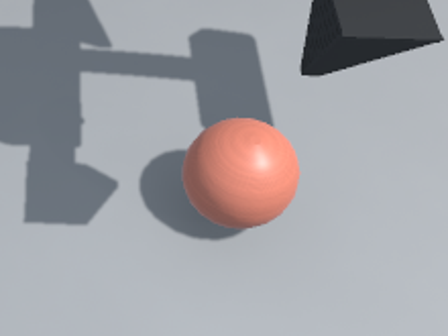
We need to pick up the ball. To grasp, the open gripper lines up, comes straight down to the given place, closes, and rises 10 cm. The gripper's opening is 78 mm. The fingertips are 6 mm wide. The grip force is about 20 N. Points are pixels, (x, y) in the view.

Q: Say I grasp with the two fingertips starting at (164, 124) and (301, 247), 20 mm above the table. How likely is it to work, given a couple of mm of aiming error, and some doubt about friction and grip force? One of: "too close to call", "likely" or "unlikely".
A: likely
